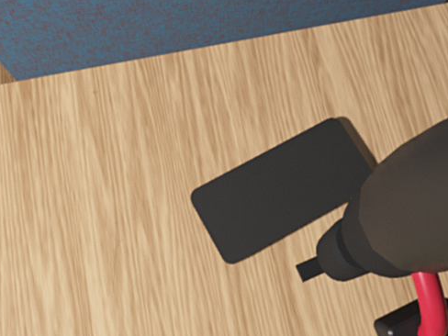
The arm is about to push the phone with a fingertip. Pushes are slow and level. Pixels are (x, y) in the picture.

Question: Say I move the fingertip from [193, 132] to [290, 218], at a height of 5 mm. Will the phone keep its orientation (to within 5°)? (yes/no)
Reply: no
